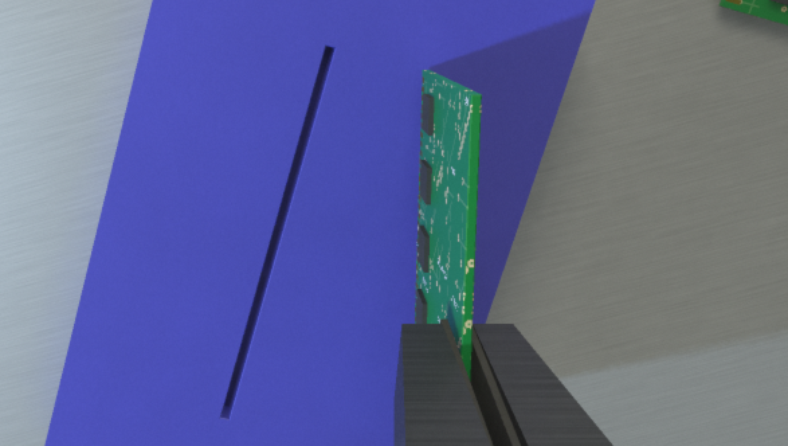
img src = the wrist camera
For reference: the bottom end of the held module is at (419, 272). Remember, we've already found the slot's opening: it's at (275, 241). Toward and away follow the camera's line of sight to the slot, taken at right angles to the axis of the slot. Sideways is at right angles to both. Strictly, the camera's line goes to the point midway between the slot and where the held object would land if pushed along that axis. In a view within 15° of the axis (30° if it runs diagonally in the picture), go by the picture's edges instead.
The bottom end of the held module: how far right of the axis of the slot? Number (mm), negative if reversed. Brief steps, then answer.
Leading end at (419, 272), slot at (275, 241)
Gap along the axis ≈ 4.2 mm
Pushed straight in, it lands at (415, 266)
Its miss has a component of 122.2 px right
Scale that way ≈ 4.36 px/mm
Offset = 122.2 / 4.36 = 28.0 mm
Answer: 28.0

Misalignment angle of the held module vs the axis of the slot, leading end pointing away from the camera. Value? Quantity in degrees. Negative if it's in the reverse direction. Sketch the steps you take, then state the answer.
Leading end at (419, 272)
20 mm back along its center line: (431, 302)
If it were straight, that would be at (440, 308)
The difference has a component of 8.8 px closer to the camera
At about 4.6 px/mm, that's 8.8 / 4.6 = 1.9 mm
Its rear end leans asin(1.9 / 20) = 5° that way, so its leading end points farther from the camera
Answer: 5

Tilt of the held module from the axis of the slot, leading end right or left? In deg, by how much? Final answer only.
3 degrees right

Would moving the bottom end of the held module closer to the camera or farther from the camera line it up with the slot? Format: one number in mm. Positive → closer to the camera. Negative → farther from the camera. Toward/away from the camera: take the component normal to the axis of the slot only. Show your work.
Leading end at (419, 272), slot at (275, 241)
Gap along the axis ≈ 4.2 mm
Pushed straight in, it lands at (415, 266)
Its miss has a component of 71.6 px farther from the camera
Scale that way ≈ 4.13 px/mm
Offset = 71.6 / 4.13 = 17.3 mm
Answer: 17.3

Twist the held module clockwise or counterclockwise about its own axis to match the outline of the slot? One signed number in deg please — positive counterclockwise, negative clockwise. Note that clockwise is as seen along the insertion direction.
-15

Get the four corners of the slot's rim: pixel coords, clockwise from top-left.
(323, 54), (333, 56), (231, 412), (222, 410)

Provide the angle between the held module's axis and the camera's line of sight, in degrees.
18

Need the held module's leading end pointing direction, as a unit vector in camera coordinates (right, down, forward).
[0.09, -0.13, 0.99]

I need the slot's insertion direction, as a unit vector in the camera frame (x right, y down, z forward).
[0.00, -0.19, 0.98]
